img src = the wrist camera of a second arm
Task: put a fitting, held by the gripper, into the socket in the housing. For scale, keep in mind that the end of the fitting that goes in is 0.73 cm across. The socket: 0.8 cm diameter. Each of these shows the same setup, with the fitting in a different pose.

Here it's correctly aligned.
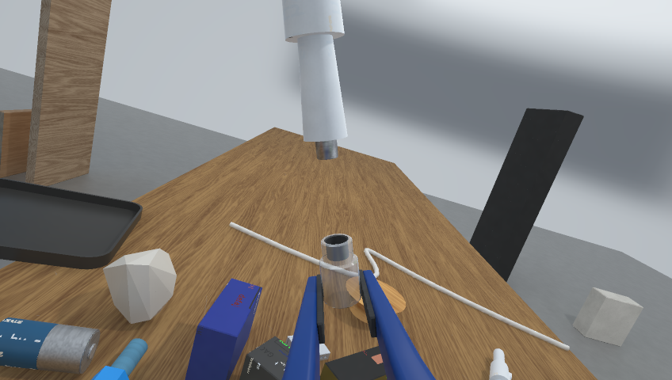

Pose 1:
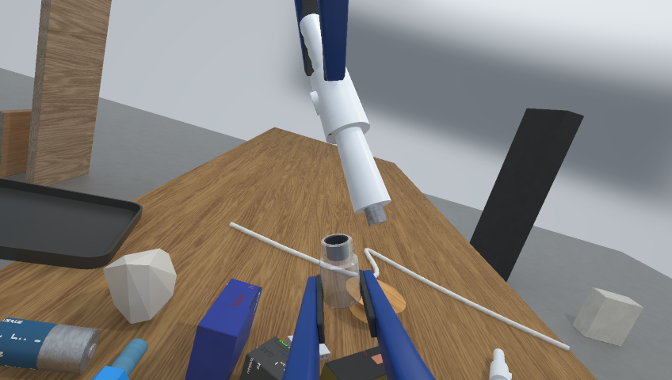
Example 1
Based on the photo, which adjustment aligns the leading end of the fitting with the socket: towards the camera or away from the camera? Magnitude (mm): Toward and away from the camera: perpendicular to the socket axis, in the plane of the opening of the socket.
towards, 7 mm

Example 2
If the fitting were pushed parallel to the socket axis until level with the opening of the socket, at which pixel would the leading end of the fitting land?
[378, 228]

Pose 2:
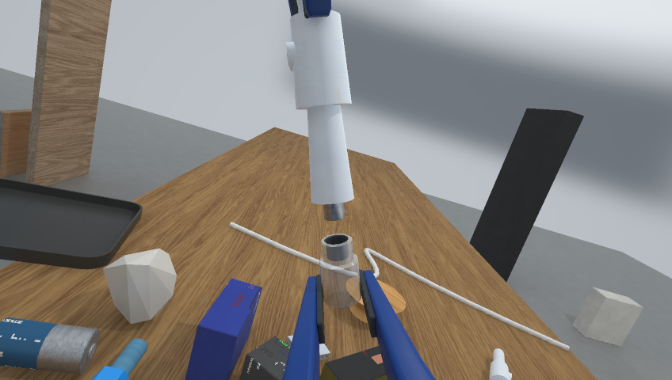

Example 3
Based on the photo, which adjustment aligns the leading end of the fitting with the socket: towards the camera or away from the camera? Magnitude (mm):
away, 2 mm

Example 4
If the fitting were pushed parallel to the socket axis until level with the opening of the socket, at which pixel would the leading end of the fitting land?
[337, 241]
